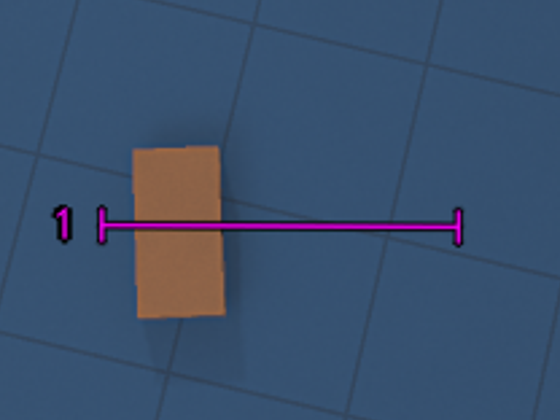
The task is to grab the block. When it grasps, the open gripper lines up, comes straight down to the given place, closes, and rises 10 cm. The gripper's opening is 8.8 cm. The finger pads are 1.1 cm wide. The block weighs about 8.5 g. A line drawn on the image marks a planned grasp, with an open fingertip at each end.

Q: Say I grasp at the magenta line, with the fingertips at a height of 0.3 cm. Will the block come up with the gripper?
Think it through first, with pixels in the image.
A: Open fingertips: [101, 225] and [458, 227]
Way in: clear.
The fingers overlap it by 0.8 cm from their tips.
Width at the pads: 2.0 cm
Once gripped, the pads press on it head-on.
Weight: about 8.5 g
Center of mass: [179, 233], 0.2 cm horizontally from the middle of where it's gripped
The pads can hold that.
Answer: Yes
